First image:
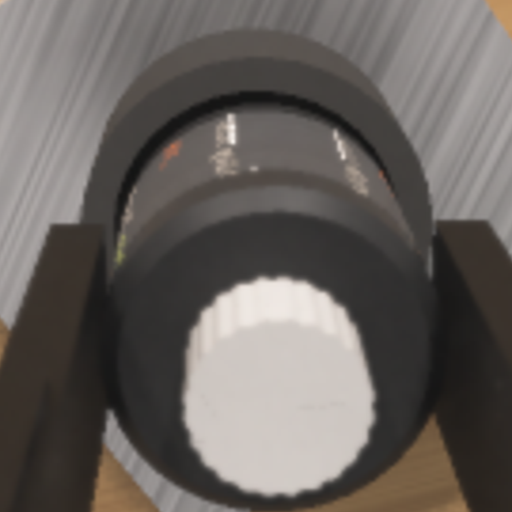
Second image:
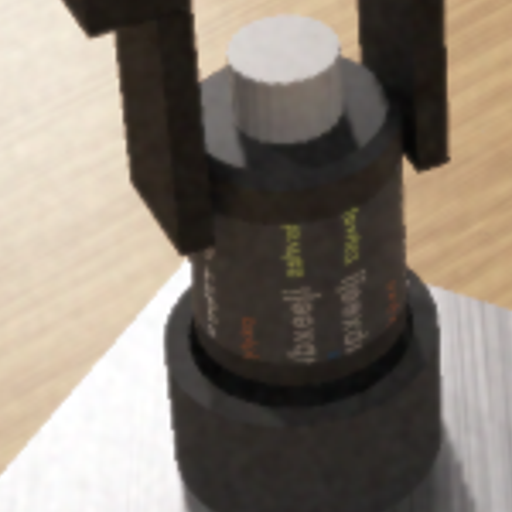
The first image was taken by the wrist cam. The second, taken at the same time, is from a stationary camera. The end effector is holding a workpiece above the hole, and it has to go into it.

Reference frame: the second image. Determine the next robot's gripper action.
It's lined up and straight, so push it straight in.
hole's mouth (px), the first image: (256, 231)
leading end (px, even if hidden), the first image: (260, 235)
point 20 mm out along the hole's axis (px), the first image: (261, 279)
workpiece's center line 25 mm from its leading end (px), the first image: (266, 297)
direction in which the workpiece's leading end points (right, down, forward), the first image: [-0.01, -0.27, 0.96]
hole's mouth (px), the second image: (301, 329)
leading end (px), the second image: (302, 319)
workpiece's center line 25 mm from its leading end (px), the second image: (294, 205)
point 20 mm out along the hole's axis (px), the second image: (294, 238)
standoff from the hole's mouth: 1.9 mm
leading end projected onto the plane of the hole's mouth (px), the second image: (303, 327)
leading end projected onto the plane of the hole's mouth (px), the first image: (259, 231)
